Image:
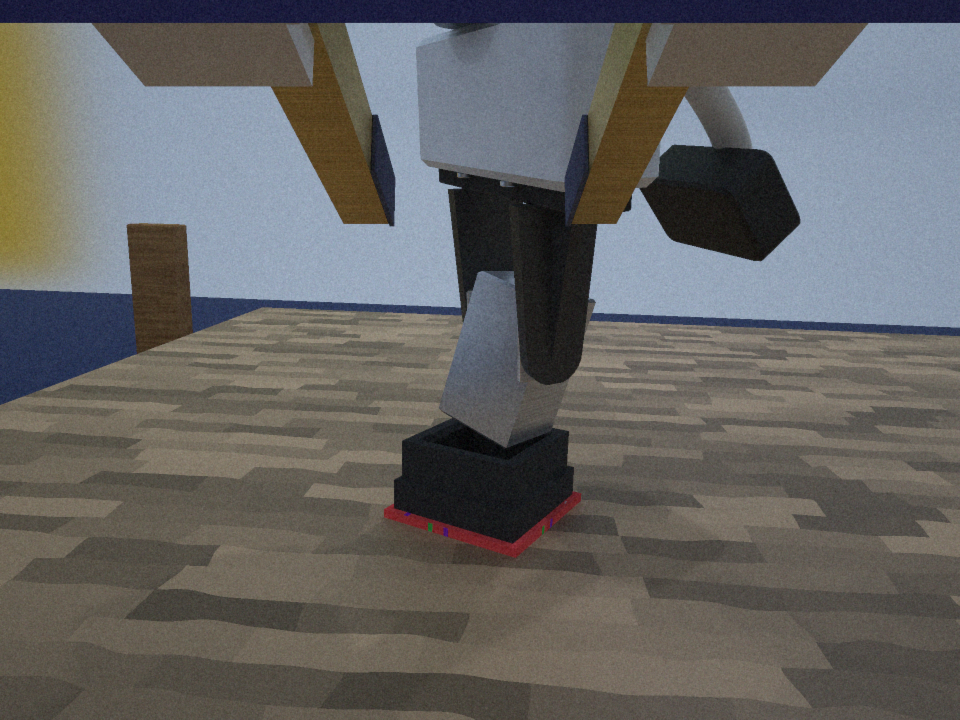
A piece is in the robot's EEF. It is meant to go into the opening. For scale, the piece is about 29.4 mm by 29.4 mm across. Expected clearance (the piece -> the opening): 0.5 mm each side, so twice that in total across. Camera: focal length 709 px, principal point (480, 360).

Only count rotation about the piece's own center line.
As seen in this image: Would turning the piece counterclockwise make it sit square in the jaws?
no
